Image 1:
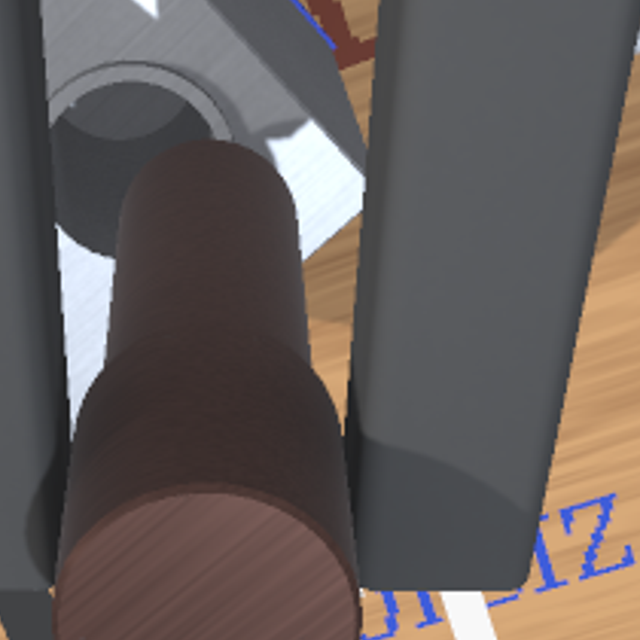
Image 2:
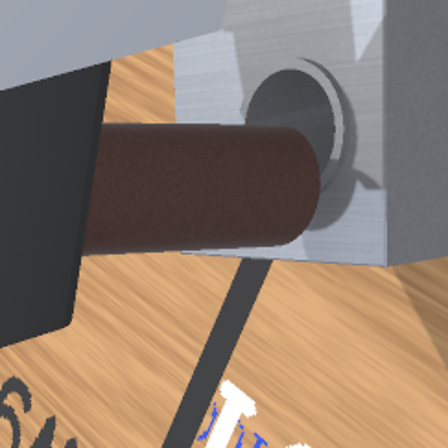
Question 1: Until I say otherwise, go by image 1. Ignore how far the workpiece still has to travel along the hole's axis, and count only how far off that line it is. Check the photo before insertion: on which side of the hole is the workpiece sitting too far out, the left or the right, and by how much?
The right, 6.9 mm
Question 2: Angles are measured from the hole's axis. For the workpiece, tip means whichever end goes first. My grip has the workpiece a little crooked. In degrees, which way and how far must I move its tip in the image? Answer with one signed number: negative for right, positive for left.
4°
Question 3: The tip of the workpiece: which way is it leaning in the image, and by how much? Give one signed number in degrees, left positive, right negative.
-4°
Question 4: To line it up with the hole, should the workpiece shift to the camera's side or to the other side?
the camera's side
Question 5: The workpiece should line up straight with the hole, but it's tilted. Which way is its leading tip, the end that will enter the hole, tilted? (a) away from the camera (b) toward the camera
a
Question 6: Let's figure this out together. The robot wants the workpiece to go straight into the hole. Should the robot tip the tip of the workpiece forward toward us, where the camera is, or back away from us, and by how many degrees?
Forward toward us, 3 degrees.
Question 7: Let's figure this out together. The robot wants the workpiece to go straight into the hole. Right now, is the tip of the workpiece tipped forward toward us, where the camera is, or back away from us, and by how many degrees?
Back away from us, 3 degrees.
